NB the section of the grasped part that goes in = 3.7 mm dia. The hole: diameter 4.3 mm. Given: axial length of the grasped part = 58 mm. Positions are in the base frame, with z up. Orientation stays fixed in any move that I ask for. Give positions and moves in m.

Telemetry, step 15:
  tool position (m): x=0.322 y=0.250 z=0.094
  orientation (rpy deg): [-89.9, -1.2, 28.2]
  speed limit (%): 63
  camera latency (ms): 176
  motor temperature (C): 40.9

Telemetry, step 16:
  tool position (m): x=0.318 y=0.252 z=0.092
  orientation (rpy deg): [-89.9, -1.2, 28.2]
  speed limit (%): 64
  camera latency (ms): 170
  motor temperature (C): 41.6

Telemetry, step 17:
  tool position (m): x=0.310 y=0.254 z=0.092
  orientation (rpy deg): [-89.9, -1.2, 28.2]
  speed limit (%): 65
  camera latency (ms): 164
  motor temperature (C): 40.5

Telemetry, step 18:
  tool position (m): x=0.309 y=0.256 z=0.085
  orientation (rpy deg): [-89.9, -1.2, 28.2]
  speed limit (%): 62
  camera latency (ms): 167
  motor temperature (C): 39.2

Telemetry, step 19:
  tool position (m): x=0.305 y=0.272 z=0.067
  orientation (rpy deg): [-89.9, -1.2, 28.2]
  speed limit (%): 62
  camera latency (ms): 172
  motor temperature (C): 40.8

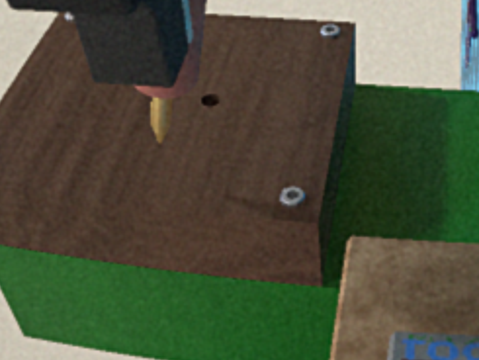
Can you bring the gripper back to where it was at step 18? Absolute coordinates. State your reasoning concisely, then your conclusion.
Now at x=0.305 y=0.272 z=0.067
Move by x=0.004 y=-0.016 z=0.018
x: 0.305 + 0.004 = 0.309
y: 0.272 - 0.016 = 0.256
z: 0.067 + 0.018 = 0.085
Answer: x=0.309 y=0.256 z=0.085
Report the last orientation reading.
[-89.9, -1.2, 28.2]
